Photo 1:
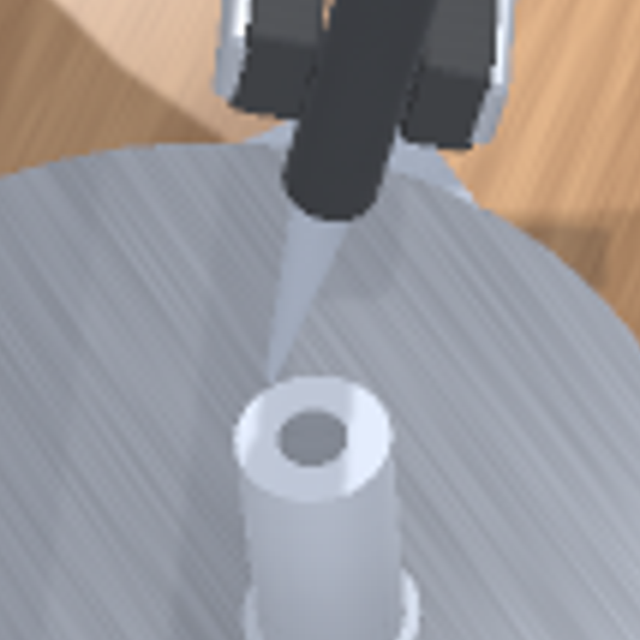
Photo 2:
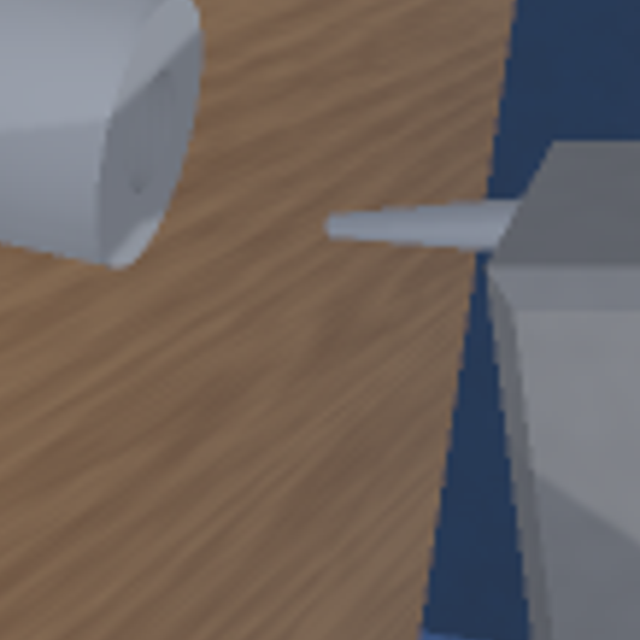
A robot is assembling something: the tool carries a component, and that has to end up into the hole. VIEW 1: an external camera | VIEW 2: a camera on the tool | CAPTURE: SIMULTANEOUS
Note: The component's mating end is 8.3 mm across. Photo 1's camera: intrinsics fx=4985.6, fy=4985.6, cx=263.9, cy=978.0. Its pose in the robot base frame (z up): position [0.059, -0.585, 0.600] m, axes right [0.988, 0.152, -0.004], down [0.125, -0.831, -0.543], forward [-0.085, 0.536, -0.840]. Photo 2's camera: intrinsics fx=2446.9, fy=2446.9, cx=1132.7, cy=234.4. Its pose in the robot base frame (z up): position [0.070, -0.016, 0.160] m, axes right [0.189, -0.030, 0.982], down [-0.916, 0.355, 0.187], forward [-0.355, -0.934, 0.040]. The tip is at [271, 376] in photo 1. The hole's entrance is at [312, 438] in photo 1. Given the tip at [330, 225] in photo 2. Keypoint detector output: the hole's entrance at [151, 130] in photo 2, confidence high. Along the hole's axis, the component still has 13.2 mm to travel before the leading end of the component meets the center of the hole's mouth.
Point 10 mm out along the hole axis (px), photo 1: [307, 390]
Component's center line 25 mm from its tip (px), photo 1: [307, 257]
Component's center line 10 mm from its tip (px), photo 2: [467, 225]
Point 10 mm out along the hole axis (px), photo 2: [291, 162]
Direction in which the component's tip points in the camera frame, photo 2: [-1.00, 0.00, 0.00]
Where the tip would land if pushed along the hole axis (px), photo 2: [148, 184]
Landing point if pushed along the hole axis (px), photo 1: [278, 439]
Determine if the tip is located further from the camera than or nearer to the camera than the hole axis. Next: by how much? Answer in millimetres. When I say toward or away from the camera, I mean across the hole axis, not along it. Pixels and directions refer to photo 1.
0 mm
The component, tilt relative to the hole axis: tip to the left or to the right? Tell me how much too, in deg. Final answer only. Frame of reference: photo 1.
Left, 14 degrees
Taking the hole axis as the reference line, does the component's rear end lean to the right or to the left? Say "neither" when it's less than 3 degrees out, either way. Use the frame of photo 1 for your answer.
Right
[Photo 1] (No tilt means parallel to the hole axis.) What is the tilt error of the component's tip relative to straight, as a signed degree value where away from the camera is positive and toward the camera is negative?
+2°
